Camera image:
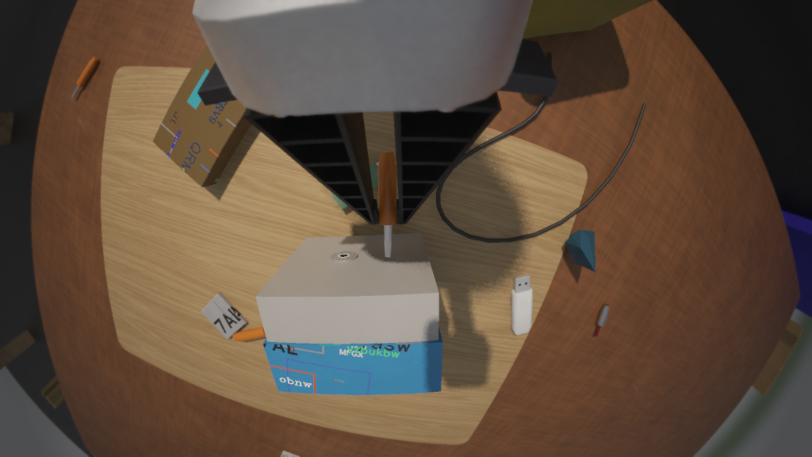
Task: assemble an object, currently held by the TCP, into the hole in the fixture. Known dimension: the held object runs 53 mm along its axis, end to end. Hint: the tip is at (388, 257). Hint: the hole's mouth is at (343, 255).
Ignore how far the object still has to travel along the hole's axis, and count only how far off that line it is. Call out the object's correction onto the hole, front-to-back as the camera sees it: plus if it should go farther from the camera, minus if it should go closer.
+8.0 mm
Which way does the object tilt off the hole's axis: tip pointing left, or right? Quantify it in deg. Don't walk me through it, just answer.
2.0° left
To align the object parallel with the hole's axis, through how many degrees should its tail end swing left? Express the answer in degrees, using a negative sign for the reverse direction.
2.0
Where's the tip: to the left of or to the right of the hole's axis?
Right
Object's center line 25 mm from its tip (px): (387, 209)
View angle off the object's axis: 69.6°
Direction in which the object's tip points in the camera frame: [0.00, 0.97, 0.26]
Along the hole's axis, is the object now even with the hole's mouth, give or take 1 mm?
Yes
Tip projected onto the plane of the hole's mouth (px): (388, 257)
